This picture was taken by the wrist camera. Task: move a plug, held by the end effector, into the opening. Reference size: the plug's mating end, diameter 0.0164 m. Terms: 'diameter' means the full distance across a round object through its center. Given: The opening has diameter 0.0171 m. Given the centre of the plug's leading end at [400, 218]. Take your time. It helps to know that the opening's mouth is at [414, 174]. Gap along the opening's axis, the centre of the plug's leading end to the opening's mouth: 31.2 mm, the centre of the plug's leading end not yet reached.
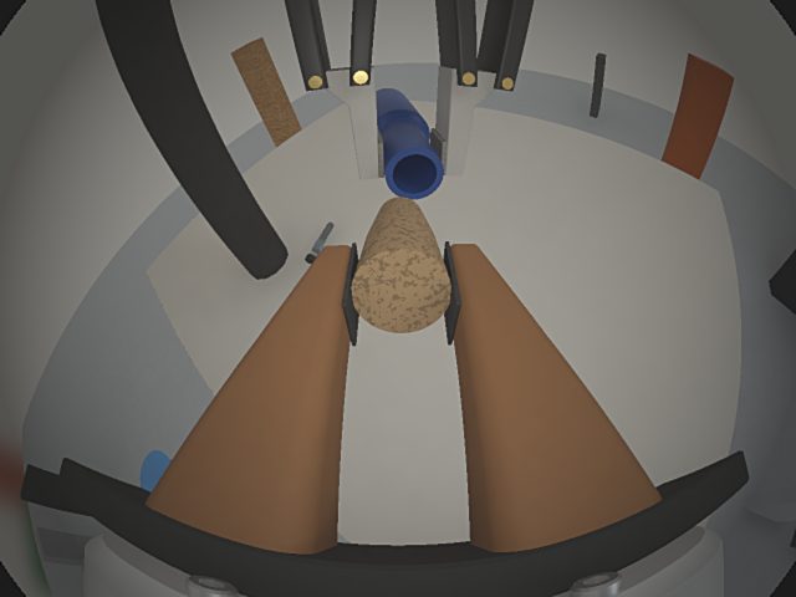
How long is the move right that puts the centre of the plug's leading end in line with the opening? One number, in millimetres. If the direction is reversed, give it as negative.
8.9
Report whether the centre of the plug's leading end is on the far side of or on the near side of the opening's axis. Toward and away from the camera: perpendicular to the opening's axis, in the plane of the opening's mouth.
near side
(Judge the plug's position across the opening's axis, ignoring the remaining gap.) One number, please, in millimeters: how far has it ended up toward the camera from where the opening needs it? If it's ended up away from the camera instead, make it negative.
+3.5 mm
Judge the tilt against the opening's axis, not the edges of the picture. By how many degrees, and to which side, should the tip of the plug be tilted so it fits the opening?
2° to the left
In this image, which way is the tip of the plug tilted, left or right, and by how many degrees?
Right, 2 degrees
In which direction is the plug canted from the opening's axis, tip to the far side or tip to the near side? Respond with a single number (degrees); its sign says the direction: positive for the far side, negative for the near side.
16
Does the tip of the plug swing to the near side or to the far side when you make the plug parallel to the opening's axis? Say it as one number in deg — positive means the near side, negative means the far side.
16
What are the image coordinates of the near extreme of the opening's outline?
[409, 155]
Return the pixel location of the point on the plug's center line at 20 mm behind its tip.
[400, 246]
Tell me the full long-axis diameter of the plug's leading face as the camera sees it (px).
45
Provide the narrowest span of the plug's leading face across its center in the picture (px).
42
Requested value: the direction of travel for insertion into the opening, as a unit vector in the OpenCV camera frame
[-0.12, -0.75, 0.65]
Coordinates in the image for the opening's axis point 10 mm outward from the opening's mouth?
[419, 186]
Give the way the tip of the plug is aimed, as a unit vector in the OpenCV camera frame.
[0.00, -0.56, 0.83]
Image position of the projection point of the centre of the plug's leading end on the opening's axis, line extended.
[432, 219]
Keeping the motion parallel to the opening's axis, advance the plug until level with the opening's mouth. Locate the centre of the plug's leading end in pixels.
[390, 173]
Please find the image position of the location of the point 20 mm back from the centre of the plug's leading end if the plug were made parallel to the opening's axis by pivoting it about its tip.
[410, 264]
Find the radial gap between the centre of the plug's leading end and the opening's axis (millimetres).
9.6
